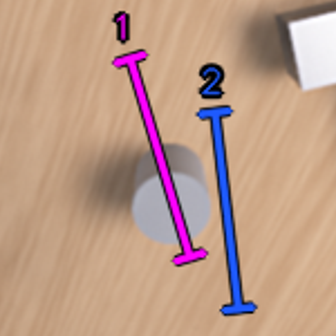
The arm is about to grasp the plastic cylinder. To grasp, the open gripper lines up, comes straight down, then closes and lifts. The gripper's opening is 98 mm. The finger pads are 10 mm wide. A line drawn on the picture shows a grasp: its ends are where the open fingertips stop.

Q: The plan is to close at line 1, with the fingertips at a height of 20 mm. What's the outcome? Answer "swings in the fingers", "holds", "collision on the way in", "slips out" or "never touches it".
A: holds
